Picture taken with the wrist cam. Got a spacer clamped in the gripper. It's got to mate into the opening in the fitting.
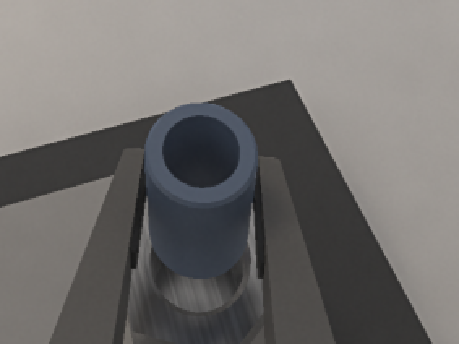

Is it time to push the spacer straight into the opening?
Yes. It's lined up and straight, so slide it straight in.
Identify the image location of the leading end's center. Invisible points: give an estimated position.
(198, 225)
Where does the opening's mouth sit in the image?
(197, 256)
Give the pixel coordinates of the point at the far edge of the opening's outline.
(199, 208)
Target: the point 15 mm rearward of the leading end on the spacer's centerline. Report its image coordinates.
(199, 185)
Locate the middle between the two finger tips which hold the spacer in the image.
(200, 159)
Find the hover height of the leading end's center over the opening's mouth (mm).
13
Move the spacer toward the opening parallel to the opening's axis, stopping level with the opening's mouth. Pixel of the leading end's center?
(197, 255)
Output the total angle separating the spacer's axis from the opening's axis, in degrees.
0
